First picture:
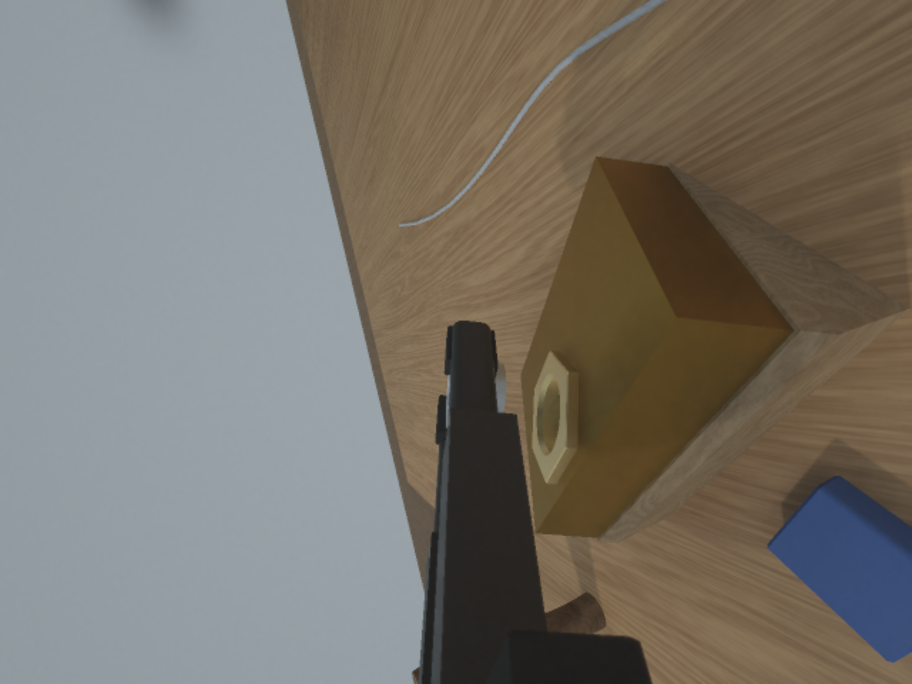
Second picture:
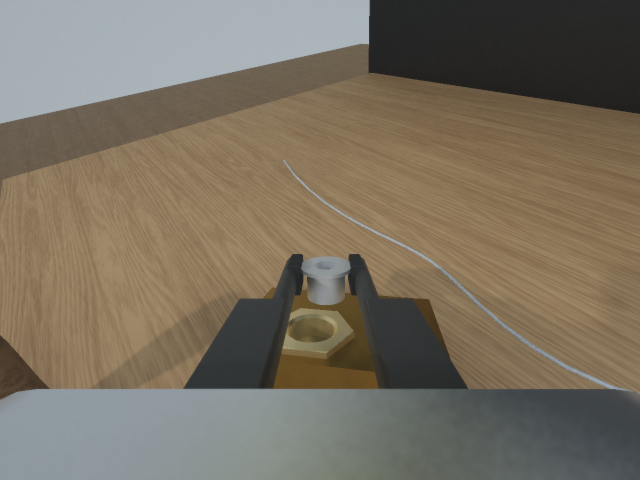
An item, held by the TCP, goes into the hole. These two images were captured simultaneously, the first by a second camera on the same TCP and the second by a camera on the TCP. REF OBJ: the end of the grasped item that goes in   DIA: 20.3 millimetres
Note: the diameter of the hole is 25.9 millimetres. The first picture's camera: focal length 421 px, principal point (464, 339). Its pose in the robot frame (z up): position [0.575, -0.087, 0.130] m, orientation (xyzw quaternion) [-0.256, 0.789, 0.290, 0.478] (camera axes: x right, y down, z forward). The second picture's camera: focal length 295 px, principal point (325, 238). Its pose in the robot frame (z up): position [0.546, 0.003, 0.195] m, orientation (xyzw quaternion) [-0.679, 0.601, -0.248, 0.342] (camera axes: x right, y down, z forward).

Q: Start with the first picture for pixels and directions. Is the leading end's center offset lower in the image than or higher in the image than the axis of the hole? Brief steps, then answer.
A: Leading end at (500, 391), hole at (547, 414)
Gap along the axis ≈ 18.9 mm
Pushed straight in, it lands at (552, 396)
Its miss has a component of 17.5 px up in the image
Scale that way ≈ 2.8 px/mm
Offset = 17.5 / 2.8 = 6.2 mm
Answer: Higher
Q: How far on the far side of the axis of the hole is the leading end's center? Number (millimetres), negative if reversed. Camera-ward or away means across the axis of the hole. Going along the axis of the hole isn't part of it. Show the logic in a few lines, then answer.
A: The first picture: leading end at (500, 391), hole at (547, 414)
The second picture: leading end at (326, 295), hole at (311, 327)
Let g be the gap along the axis, d the offset away from the first picture's camera, and s the offset downward in the first picture
s ≈ -6.3 mm
In the first picture it looks 16.6 mm out along the axis: 0.96 g + 0.28 d + 0.01 s = 16.6
In the second picture it looks 8.2 mm across the axis (right is positive): -0.64 d - 0.77 s = 8.2
Solving: g = 18.9 mm, d = -5.2 mm
Answer: -5.2
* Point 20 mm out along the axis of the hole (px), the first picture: (493, 408)
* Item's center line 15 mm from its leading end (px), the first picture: (458, 388)
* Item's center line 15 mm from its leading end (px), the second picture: (325, 270)
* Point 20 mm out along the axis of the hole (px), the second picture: (311, 294)
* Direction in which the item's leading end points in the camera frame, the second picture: [0.01, 0.96, 0.28]
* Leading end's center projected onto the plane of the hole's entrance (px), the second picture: (326, 326)
